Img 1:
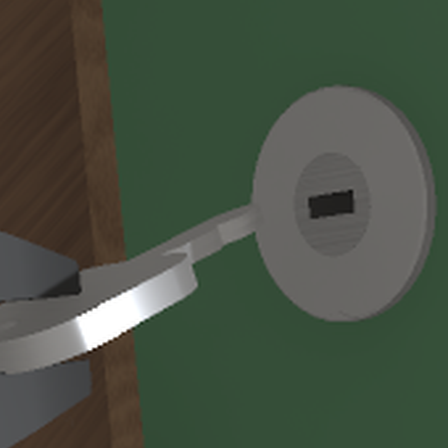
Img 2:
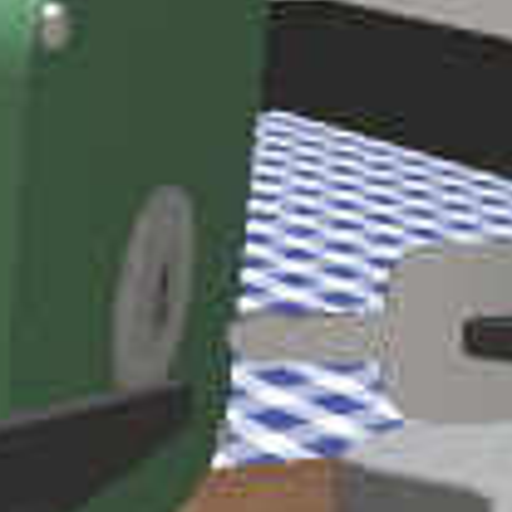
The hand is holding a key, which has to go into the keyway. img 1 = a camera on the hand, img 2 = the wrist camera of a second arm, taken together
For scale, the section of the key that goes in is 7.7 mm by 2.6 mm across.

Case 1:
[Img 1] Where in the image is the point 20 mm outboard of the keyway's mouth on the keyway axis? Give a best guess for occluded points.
(218, 209)
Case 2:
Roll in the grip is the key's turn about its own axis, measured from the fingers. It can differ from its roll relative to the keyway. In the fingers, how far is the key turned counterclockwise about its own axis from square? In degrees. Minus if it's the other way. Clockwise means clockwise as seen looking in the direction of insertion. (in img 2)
1
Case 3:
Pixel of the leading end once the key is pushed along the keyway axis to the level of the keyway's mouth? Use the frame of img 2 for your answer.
(161, 322)
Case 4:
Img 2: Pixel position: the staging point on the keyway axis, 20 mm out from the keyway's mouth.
(300, 317)
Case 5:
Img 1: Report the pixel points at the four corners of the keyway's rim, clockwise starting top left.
(308, 197), (353, 189), (355, 212), (310, 219)
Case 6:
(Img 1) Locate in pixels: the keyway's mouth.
(331, 204)
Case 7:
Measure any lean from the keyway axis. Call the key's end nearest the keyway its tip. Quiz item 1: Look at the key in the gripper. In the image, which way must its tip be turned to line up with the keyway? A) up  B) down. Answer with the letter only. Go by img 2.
A
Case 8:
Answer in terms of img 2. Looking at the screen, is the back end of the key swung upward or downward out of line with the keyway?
upward
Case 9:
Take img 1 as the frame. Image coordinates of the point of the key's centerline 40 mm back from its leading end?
(33, 329)
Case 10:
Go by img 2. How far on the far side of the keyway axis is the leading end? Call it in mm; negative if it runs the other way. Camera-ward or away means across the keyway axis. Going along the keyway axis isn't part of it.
1.7
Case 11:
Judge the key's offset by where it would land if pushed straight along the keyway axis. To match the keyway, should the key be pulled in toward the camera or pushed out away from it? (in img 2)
Pulled in
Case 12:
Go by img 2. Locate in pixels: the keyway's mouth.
(163, 294)
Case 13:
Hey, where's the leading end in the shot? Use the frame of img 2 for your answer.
(227, 333)
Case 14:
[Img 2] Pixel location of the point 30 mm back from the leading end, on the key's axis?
(437, 333)
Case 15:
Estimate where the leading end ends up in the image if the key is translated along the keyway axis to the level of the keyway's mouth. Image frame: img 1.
(308, 211)
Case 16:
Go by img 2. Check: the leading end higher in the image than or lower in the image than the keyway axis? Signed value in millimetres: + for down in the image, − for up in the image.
4.0
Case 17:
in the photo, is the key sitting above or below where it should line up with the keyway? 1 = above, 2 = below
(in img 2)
2
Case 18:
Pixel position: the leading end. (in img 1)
(255, 213)
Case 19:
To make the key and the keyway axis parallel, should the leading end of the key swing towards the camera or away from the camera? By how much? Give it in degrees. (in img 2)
Away, 16°
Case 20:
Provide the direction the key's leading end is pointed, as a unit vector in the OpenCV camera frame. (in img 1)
[0.70, -0.34, 0.63]
